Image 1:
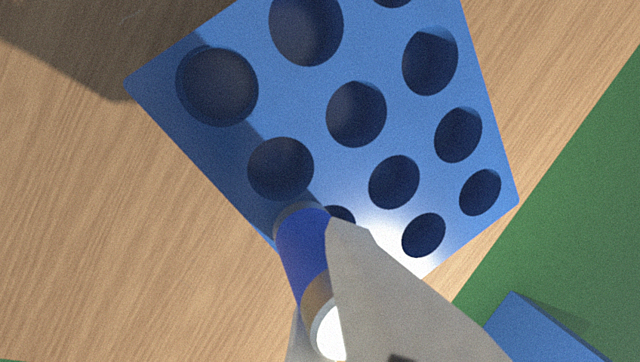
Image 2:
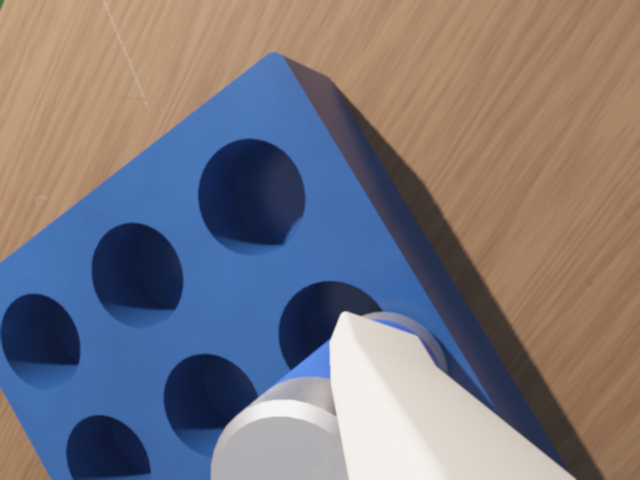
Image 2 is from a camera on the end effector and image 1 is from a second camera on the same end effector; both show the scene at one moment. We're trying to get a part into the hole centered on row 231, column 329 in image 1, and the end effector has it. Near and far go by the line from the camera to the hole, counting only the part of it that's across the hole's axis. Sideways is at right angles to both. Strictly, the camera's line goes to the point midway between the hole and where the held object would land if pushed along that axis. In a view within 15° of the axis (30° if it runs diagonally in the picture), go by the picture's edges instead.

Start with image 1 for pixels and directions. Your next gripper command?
Shift the part 12.4 mm right and 13.5 mm farther from the camera. Then slide it straight in.
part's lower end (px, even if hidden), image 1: (301, 226)
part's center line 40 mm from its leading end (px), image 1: (325, 269)
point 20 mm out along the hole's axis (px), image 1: (341, 250)
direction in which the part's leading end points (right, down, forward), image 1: [-0.33, -0.35, 0.88]
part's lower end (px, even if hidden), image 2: (389, 368)
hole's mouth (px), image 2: (333, 339)
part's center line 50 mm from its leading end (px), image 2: (334, 442)
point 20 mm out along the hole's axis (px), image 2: (312, 360)
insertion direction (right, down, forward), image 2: [0.31, -0.12, 0.94]
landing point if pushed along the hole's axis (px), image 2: (389, 367)
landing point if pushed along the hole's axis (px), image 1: (301, 226)

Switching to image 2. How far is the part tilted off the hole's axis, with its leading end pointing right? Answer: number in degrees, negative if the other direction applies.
2

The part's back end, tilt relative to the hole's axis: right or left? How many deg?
left, 2 degrees
